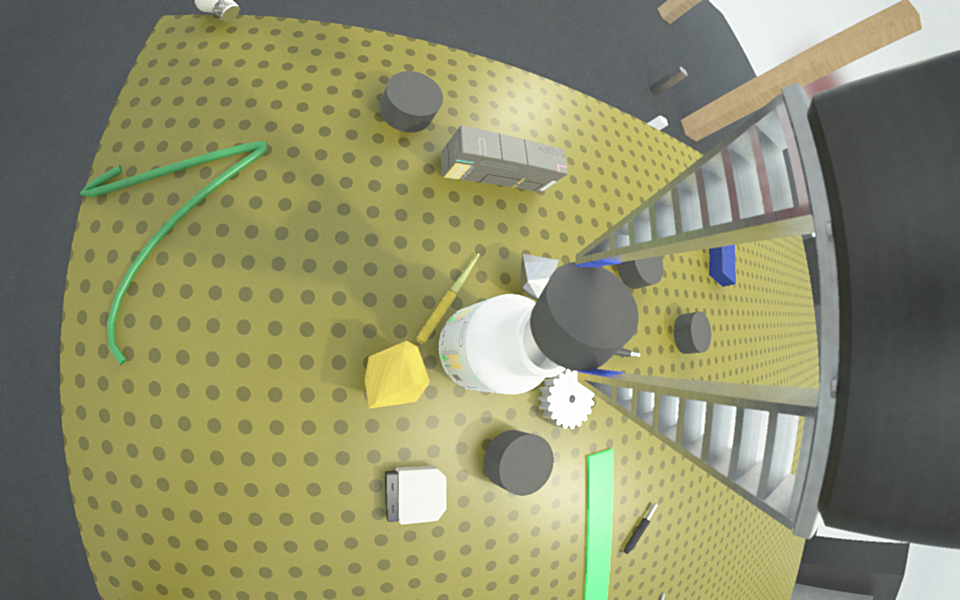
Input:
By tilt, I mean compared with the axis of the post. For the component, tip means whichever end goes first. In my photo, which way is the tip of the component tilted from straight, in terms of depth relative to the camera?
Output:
Away from the camera
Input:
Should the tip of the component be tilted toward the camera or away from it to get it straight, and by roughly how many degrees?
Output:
Toward the camera, 11°
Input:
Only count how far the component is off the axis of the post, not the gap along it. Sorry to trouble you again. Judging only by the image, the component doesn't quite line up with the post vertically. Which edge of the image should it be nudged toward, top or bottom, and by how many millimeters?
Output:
Bottom, 3.2 mm
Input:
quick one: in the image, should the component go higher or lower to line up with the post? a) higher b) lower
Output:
b
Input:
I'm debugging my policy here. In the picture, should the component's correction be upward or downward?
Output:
Downward
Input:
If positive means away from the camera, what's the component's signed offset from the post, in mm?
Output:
+1.4 mm
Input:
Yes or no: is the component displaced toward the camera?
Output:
No
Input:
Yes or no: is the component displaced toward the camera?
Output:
No
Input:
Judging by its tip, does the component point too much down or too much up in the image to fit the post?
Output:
down
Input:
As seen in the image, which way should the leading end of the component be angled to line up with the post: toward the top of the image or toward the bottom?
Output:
top
